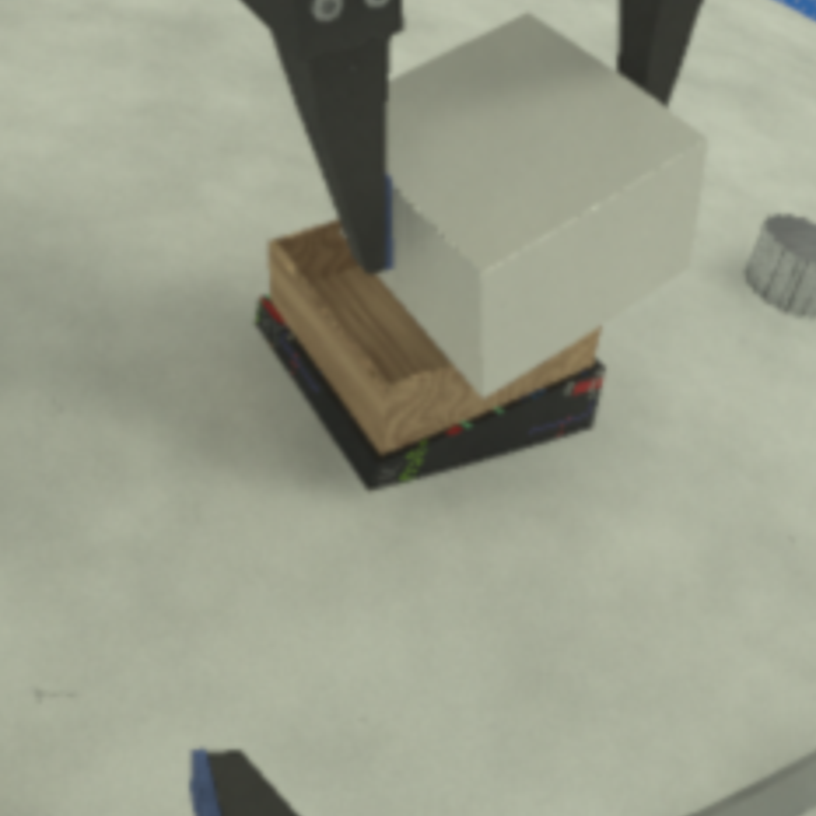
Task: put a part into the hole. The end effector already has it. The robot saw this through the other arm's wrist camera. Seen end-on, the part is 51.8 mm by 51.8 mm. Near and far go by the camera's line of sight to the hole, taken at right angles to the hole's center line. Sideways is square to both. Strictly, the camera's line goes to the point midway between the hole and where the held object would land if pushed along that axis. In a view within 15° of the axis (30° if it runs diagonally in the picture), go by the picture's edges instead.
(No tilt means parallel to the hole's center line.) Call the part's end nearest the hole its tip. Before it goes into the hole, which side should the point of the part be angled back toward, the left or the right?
It should be angled back toward the left.
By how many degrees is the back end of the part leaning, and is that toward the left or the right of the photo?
6°, toward the left.
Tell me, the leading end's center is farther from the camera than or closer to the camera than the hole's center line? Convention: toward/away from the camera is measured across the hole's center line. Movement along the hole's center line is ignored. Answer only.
closer
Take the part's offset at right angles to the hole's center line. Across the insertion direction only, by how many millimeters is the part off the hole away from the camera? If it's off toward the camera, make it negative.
-9.0 mm
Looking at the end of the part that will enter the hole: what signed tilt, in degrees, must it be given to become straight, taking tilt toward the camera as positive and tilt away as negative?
10°
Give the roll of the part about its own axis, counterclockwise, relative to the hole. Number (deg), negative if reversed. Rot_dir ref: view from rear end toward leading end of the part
2
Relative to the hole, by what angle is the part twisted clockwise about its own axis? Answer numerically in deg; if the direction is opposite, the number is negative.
-2
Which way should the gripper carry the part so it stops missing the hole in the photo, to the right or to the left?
It should carry it to the left.
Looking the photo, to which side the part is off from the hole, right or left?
Right
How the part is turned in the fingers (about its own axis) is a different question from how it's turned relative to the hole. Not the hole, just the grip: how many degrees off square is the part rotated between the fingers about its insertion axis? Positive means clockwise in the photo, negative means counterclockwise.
-5°
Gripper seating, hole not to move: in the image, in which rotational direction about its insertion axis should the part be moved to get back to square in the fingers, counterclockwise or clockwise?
Clockwise
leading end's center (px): [513, 252]
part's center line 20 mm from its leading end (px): [511, 179]
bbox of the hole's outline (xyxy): [276, 180, 597, 385]
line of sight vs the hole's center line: 52 degrees
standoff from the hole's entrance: 13.8 mm
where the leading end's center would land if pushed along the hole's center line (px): [506, 304]
